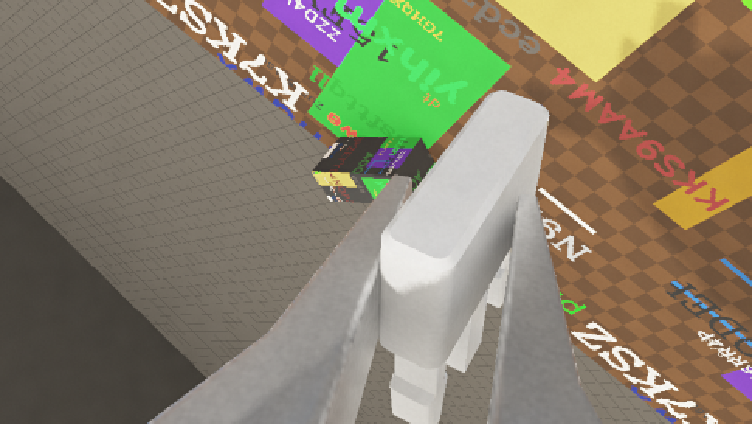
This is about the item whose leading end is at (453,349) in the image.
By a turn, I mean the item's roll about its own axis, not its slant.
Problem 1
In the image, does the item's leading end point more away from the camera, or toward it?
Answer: away
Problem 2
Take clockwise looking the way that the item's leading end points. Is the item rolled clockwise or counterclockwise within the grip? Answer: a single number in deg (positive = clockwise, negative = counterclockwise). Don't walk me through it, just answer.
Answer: 17
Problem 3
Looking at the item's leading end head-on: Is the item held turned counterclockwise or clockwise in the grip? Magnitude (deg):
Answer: counterclockwise, 17 deg
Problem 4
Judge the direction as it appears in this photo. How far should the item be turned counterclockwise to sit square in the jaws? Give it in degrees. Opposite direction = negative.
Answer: 17
